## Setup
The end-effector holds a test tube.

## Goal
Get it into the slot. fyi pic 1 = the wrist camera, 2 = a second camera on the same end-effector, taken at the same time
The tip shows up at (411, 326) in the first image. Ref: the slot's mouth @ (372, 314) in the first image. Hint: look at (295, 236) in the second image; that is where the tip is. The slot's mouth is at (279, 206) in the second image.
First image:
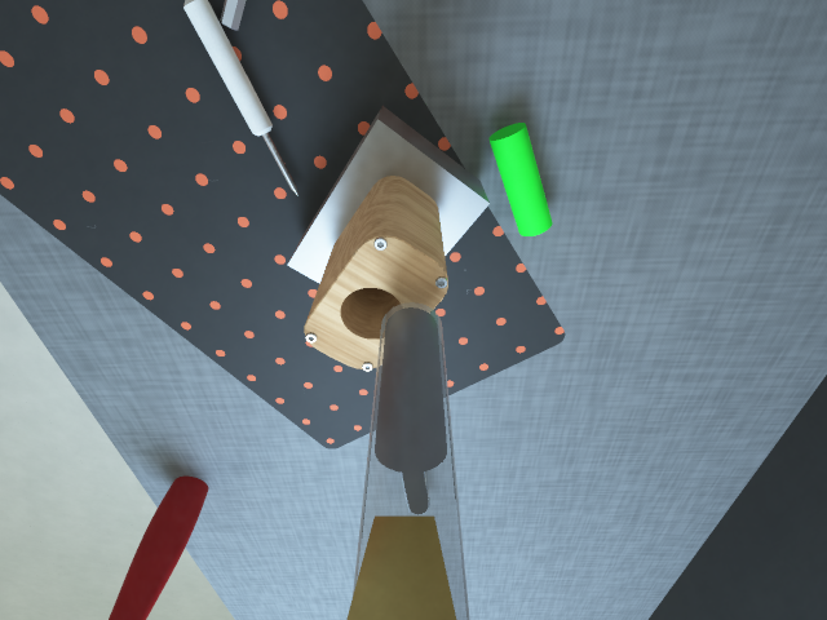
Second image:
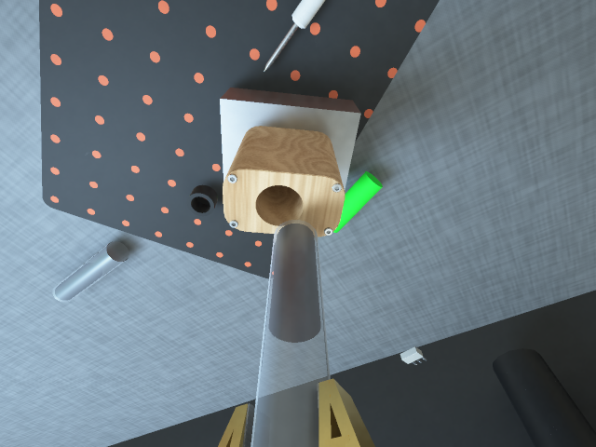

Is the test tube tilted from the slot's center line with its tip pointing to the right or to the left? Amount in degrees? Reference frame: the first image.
0.0 degrees

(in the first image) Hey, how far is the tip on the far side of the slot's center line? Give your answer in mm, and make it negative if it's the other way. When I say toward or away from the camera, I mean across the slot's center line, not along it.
-2.2

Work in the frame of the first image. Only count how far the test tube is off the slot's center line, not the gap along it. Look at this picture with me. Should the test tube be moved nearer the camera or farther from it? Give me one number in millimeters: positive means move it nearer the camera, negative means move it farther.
-2.2 mm
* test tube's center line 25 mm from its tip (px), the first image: (411, 371)
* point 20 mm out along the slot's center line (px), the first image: (367, 346)
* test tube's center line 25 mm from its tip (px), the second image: (295, 269)
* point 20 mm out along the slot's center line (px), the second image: (277, 228)
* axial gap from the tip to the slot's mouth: 8.7 mm
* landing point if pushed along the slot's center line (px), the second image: (295, 227)
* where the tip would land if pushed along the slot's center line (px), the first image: (411, 313)
